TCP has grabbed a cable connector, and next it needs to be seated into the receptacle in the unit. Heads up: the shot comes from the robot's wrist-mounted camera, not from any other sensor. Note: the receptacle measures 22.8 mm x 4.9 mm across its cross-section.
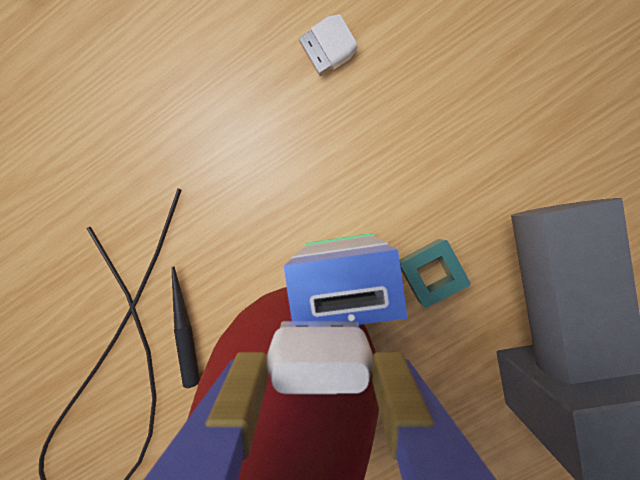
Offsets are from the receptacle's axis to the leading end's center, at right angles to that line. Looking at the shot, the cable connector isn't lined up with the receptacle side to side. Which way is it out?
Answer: Left
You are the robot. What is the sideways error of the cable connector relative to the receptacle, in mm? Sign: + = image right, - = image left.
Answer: -8.7 mm
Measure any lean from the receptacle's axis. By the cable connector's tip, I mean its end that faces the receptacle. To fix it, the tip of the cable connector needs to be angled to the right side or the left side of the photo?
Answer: It needs to be angled to the right side.
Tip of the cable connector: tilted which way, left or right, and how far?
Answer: 4° to the left
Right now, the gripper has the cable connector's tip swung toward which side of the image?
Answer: Left
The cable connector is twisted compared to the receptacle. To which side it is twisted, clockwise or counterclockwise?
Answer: Clockwise
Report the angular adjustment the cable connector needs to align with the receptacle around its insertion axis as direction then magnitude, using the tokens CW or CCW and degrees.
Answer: CCW 9
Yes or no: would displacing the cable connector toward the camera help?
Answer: Yes
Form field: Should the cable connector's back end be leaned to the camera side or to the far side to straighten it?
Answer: The back end should be leaned 2° to the camera side.
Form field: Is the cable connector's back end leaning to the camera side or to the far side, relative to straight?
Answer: The back end leans 2° to the far side.
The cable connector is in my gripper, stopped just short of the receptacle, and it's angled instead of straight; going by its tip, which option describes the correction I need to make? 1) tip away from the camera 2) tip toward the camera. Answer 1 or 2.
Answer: 1
